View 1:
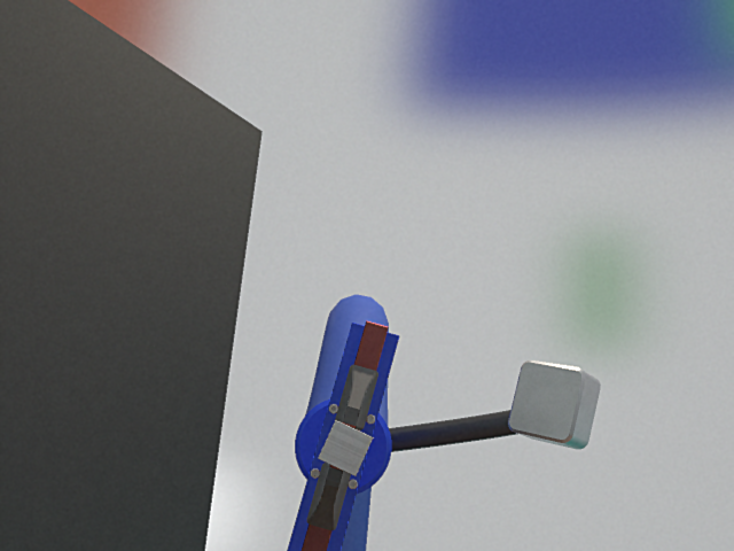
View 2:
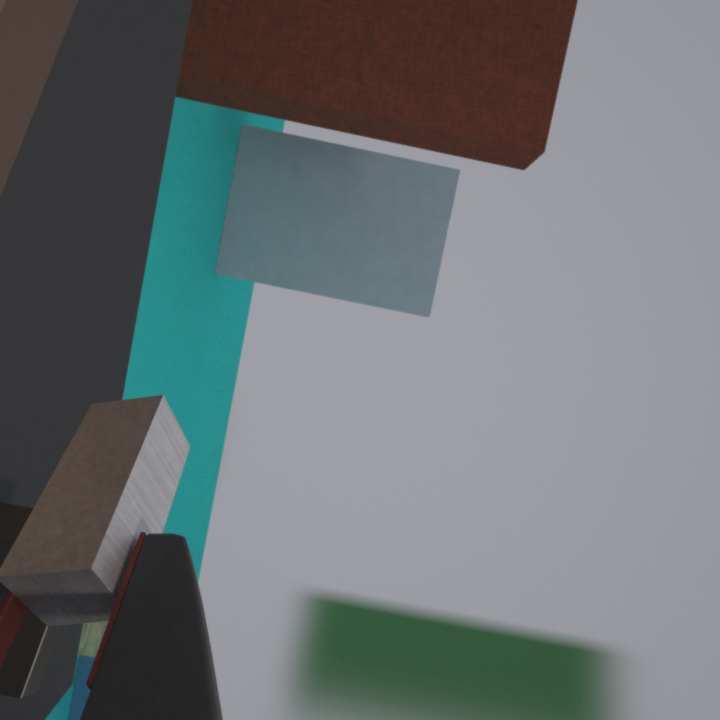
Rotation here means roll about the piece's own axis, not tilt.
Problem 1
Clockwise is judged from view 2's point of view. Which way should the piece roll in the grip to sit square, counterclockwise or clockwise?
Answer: clockwise
